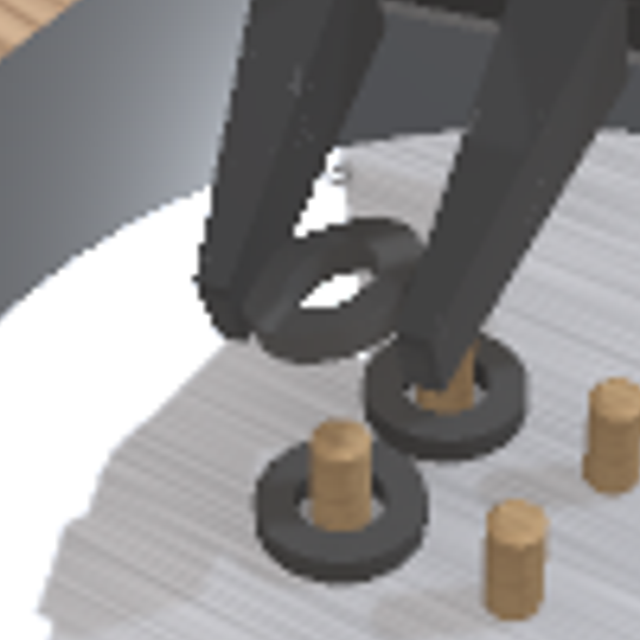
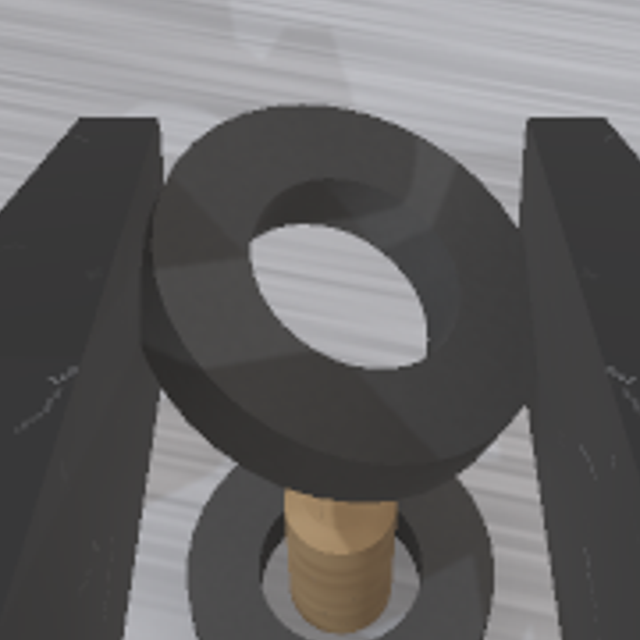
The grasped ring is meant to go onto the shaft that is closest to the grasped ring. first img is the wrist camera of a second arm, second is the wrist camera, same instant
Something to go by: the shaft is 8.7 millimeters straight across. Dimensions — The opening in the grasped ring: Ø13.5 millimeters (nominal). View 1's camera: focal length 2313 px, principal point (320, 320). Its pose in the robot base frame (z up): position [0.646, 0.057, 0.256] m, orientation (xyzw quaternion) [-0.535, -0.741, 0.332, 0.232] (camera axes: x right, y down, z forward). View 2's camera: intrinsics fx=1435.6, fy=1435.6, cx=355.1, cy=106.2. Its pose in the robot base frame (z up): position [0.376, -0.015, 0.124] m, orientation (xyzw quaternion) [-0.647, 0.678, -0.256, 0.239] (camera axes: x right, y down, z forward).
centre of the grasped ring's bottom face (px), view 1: (344, 304)
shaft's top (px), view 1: (340, 432)
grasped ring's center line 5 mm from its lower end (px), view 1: (332, 275)
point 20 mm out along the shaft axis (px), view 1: (339, 329)
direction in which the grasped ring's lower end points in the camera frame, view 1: [0.34, 0.77, 0.54]
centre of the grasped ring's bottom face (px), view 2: (328, 313)
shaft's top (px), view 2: (340, 492)
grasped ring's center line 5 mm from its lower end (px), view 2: (356, 270)
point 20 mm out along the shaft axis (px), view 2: (340, 353)
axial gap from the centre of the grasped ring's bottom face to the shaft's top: 24.8 mm
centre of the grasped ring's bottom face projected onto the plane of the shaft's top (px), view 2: (330, 492)
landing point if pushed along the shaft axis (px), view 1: (345, 434)
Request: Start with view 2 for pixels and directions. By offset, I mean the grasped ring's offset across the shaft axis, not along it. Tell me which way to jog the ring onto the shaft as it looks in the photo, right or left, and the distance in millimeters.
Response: Right, 0.8 millimeters
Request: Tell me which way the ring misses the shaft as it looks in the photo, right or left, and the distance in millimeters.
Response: Left, 0.8 millimeters
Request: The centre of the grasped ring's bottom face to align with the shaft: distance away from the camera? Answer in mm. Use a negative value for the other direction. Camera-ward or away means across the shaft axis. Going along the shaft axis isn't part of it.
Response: 0.0
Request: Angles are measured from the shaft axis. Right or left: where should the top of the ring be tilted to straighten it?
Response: left
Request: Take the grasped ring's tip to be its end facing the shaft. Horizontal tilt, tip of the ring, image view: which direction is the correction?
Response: Right
